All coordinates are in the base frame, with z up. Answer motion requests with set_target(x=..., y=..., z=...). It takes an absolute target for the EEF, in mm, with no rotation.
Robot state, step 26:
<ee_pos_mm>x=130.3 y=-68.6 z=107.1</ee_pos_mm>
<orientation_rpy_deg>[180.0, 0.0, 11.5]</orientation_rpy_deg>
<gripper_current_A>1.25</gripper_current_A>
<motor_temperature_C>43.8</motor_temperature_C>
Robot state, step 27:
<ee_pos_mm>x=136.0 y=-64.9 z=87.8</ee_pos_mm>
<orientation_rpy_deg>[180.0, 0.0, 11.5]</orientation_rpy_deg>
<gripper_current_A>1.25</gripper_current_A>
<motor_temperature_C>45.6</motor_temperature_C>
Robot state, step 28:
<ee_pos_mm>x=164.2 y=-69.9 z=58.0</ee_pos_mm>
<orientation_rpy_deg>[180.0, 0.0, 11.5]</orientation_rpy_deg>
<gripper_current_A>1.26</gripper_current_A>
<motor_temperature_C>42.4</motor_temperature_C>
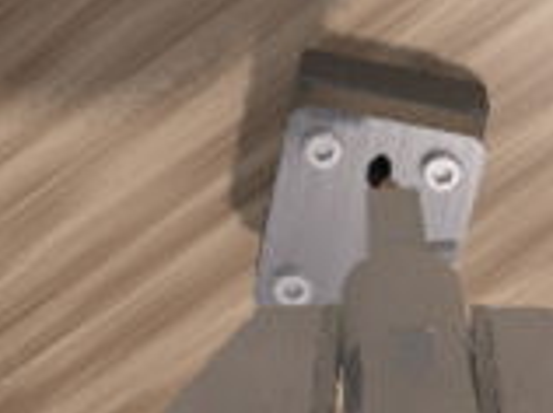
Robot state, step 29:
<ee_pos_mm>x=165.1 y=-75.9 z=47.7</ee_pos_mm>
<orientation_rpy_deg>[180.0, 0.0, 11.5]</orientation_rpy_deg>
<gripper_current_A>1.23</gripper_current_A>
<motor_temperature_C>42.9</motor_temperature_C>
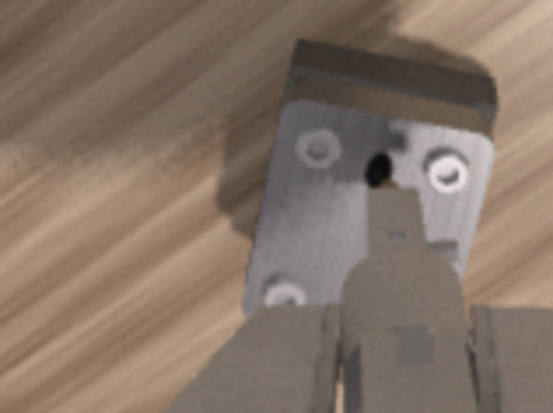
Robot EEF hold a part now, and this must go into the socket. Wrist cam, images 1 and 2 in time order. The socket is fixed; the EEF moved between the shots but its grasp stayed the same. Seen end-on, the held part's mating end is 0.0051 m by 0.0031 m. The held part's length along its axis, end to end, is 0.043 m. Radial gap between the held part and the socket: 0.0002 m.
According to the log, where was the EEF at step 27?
x=136.0 y=-64.9 z=87.8
